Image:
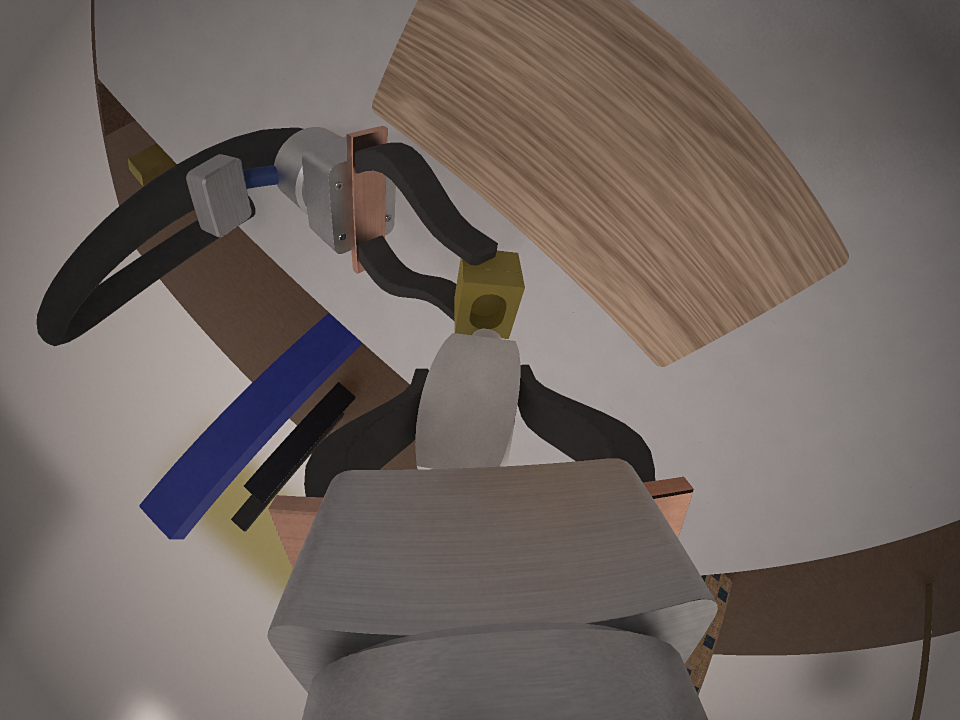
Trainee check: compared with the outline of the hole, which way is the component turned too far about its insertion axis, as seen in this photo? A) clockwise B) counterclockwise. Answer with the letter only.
B
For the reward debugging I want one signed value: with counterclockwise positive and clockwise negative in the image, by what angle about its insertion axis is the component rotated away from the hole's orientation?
9°
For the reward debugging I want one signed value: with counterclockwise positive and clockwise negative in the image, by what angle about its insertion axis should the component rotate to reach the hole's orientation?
-9°
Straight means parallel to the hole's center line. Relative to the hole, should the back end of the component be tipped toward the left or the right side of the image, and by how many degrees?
Toward the right side, 12 degrees
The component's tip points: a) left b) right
b
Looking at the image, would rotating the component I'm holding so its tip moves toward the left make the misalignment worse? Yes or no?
No
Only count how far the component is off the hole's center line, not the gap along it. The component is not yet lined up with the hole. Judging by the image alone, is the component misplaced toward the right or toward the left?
Toward the left
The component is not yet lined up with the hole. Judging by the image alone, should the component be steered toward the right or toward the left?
Toward the right
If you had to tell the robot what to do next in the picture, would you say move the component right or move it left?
I'd say move it right.
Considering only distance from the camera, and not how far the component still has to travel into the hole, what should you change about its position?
Move it closer to the camera
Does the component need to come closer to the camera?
Yes.
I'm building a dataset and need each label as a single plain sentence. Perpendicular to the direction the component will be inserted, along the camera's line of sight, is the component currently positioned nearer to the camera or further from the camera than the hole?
It is positioned further from the camera.
